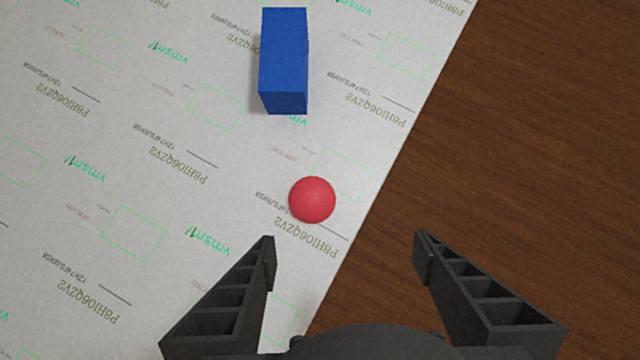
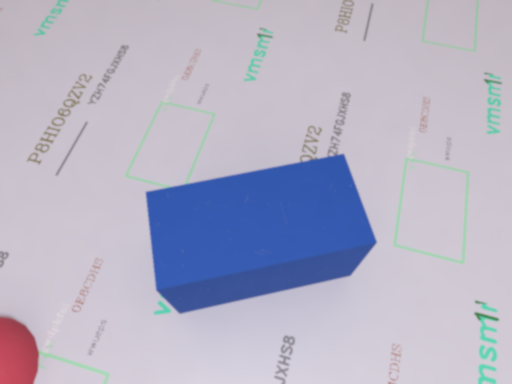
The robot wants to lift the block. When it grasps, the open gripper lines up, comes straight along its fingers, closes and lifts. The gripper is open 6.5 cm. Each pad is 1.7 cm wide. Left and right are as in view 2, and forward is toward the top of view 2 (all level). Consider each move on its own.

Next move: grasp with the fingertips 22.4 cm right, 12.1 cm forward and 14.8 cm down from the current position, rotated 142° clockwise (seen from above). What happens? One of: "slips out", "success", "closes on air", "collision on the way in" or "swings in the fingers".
slips out

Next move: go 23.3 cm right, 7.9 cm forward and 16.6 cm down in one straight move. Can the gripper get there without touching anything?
No.

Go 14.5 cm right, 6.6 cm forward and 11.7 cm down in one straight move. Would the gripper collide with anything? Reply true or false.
false

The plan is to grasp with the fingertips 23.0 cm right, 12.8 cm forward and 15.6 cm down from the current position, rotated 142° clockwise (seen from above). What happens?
It slips out as the fingers close.

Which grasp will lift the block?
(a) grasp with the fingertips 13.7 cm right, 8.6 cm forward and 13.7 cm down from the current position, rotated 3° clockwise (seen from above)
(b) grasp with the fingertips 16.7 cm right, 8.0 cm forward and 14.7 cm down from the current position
(a)

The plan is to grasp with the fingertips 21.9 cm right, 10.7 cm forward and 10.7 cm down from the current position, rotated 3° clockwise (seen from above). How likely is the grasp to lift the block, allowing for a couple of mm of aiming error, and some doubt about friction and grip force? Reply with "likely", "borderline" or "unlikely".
unlikely
